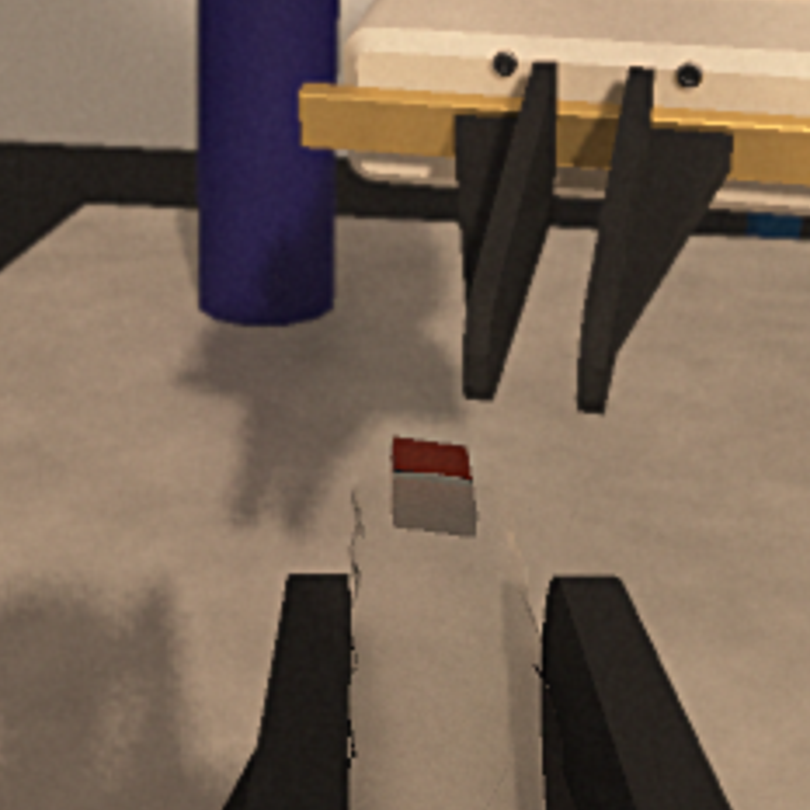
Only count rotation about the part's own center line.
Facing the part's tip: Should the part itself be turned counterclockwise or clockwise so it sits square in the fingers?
Clockwise
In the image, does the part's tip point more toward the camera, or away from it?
Away
